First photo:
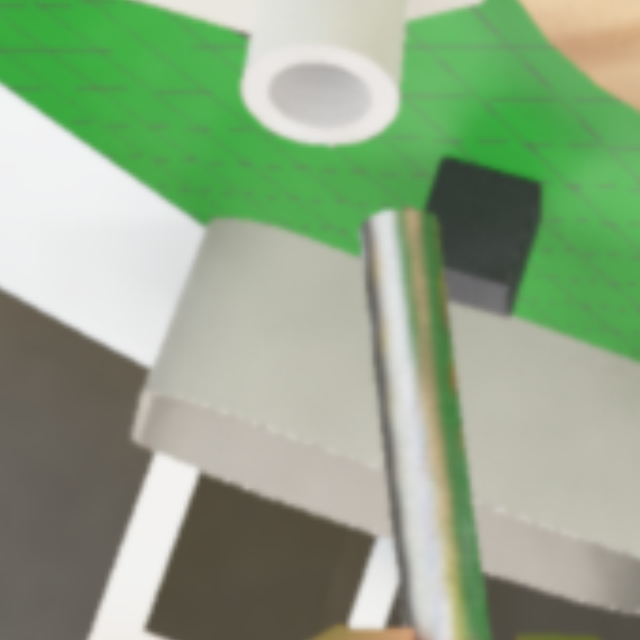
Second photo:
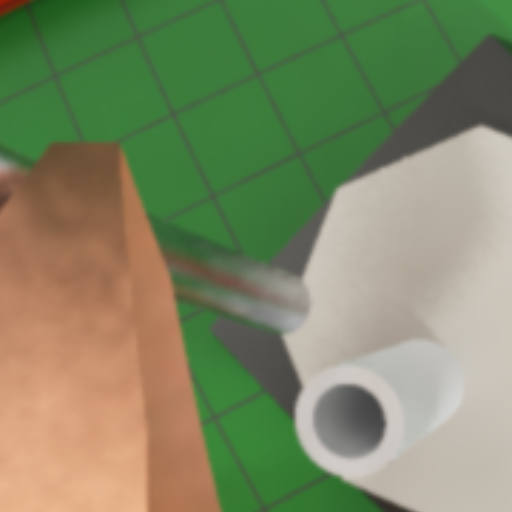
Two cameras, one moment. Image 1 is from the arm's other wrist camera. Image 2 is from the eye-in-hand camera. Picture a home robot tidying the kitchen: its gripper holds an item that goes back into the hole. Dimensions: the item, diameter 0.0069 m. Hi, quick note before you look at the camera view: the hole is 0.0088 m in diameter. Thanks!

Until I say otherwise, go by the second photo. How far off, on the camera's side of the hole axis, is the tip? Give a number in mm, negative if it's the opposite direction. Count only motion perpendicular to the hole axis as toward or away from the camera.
-1.9
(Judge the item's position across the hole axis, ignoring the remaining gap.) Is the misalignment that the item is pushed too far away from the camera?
Yes
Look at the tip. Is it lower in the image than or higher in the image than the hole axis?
higher
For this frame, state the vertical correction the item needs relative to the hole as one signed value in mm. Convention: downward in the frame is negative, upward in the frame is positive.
-14.7 mm
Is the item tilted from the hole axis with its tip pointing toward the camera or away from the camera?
toward
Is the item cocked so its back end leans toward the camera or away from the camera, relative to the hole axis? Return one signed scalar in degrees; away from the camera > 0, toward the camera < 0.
5
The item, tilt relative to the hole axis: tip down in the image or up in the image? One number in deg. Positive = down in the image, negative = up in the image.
14
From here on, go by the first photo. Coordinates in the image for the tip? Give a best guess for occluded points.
(398,225)
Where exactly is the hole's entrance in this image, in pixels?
(319,96)
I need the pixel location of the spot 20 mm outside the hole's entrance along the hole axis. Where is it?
(292,303)
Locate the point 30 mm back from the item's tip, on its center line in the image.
(438,562)
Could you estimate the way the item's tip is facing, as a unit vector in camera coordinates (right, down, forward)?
[-0.14, -0.88, 0.45]
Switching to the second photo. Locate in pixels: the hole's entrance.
(349,421)
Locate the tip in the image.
(283,304)
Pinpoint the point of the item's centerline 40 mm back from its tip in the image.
(57,217)
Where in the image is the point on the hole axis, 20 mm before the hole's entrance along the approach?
(292,450)
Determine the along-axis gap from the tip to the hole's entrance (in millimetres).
3.4 mm
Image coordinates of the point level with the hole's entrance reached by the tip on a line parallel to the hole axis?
(293,303)
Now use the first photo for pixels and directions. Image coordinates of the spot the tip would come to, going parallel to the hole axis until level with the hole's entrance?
(401,194)
